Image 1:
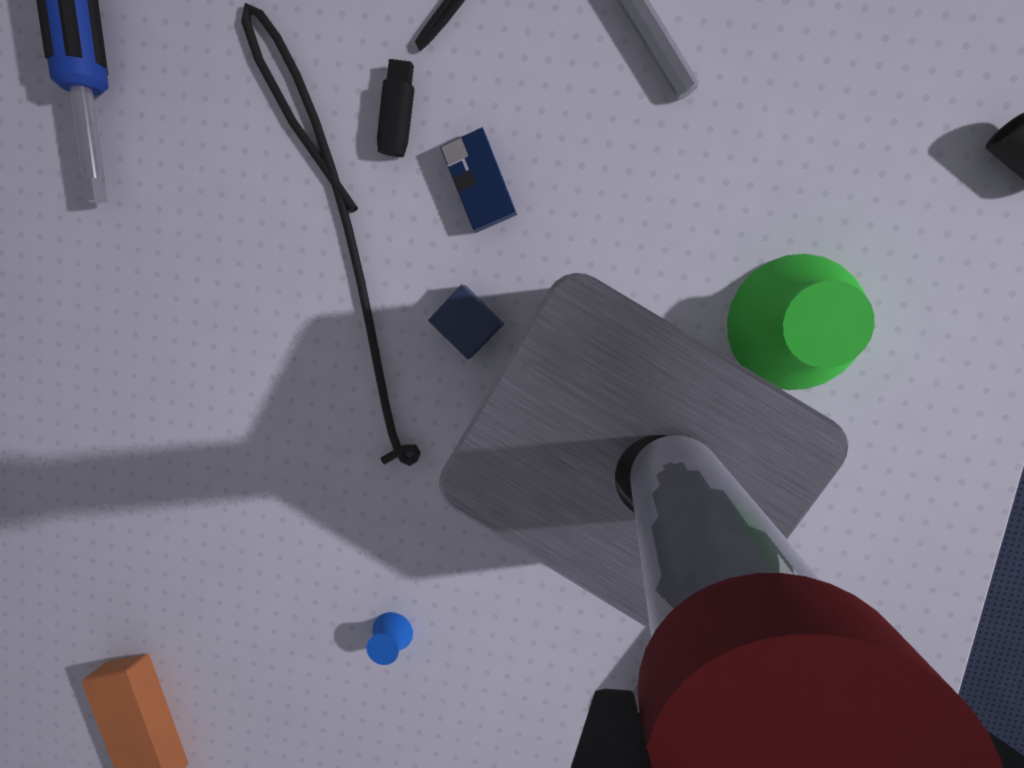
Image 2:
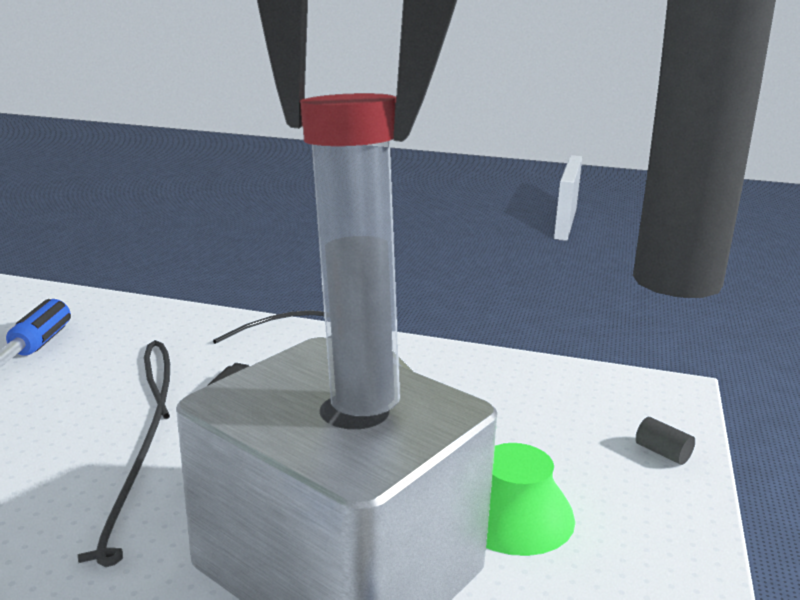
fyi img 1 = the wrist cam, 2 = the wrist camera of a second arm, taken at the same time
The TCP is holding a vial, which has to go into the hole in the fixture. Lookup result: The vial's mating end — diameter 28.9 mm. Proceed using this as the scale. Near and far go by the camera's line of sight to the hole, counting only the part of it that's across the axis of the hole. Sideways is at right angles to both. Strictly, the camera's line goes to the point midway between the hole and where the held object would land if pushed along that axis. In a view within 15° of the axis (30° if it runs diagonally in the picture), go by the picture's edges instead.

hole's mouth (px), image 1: (659, 478)
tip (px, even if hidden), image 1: (675, 478)
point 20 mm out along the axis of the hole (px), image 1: (669, 498)
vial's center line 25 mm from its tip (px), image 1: (685, 502)
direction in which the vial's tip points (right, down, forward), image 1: [0.17, -0.10, 0.98]
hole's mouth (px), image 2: (354, 410)
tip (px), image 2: (365, 401)
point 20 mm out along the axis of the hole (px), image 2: (354, 368)
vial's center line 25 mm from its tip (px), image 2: (362, 346)
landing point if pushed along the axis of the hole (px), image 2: (365, 409)
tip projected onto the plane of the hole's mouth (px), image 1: (673, 474)
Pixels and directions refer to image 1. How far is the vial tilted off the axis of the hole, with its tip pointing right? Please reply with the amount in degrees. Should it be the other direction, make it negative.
2
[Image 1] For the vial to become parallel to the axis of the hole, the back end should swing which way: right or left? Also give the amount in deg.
2° right
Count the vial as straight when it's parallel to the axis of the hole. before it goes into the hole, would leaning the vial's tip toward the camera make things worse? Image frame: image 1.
no
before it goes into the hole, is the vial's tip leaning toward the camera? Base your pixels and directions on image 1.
no
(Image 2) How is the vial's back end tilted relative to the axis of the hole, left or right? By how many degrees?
3° left
